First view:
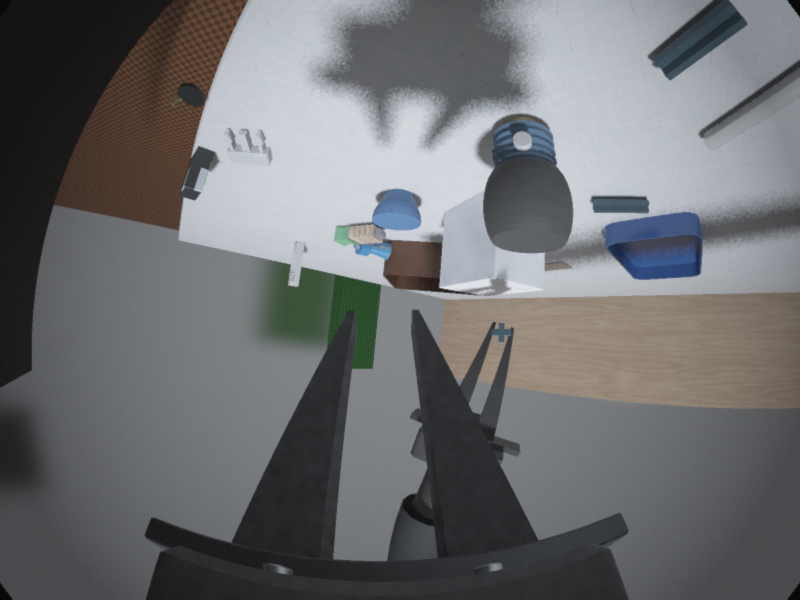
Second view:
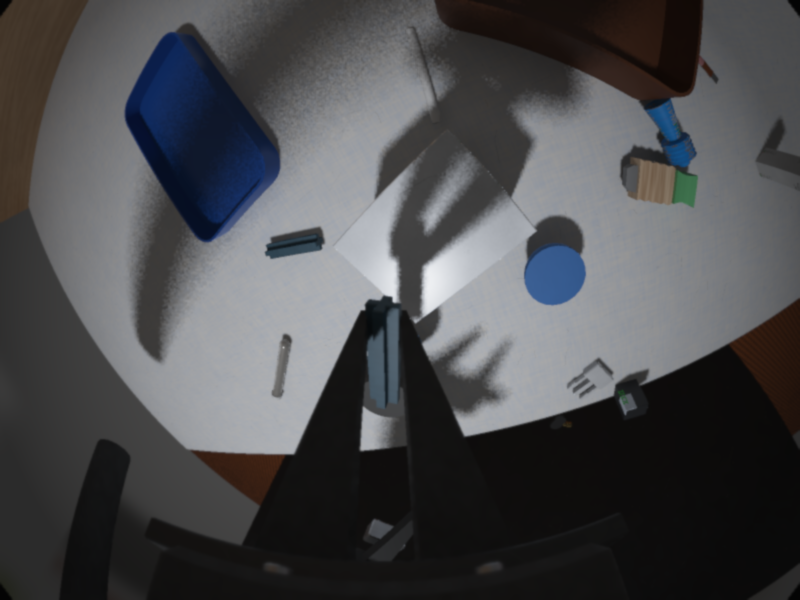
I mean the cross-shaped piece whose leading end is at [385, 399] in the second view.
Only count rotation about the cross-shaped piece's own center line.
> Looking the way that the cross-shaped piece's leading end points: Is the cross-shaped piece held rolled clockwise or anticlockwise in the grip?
Clockwise

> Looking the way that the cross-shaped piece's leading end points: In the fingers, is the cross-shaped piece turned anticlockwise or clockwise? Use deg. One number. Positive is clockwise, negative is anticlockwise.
17

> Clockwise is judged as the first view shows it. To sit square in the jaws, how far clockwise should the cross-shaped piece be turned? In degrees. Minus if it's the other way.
17

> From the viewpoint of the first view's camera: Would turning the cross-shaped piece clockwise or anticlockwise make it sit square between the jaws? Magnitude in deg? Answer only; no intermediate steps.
Clockwise, 17 degrees
